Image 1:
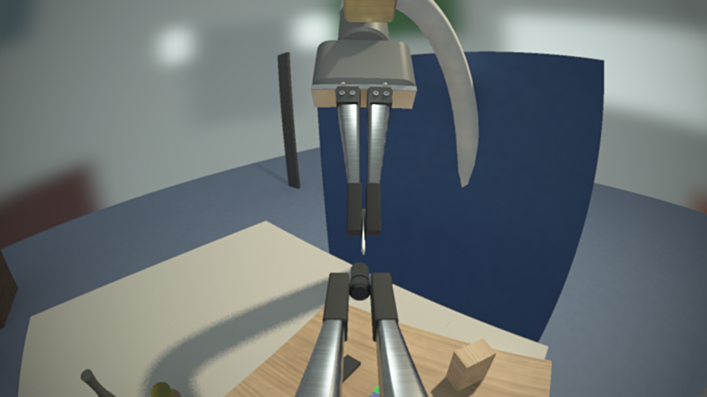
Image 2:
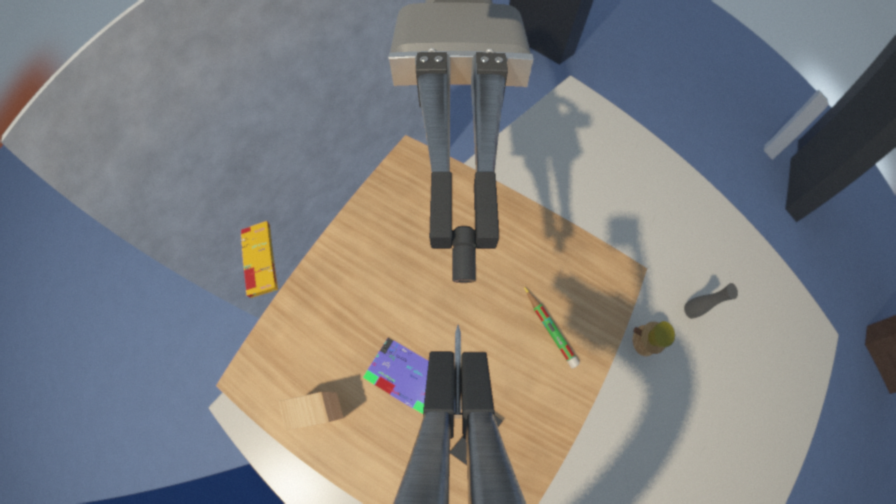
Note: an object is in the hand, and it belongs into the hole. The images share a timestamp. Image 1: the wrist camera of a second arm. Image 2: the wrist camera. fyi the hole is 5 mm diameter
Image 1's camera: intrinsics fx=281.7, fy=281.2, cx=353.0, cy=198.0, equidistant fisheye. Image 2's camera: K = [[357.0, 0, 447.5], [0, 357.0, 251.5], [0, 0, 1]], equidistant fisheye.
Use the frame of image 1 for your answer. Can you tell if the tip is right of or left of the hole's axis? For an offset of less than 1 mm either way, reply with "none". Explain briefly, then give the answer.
Tip at (363, 254), hole at (359, 270)
Gap along the axis ≈ 18.5 mm
Pushed straight in, it lands at (364, 268)
Its miss has a component of 4.9 px right
Scale that way ≈ 1.82 px/mm
Offset = 4.9 / 1.82 = 2.7 mm
=> right
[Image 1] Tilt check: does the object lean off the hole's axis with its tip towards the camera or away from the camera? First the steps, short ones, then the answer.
Tip at (363, 254)
30 mm back along its center line: (363, 221)
If it were straight, that would be at (362, 237)
The difference has a component of 17.6 px towards the camera
At about 1.34 px/mm, that's 17.6 / 1.34 = 13.1 mm
Its back end leans asin(13.1 / 30) = 26° that way, so its tip points away from the camera
=> away
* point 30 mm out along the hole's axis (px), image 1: (359, 249)
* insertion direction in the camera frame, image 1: [-0.01, 0.23, -0.97]
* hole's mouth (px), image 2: (464, 281)
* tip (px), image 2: (458, 324)
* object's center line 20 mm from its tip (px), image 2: (457, 368)
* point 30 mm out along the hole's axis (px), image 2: (464, 351)
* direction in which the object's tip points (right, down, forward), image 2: [0.02, -0.76, 0.65]
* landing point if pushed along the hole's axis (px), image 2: (458, 280)
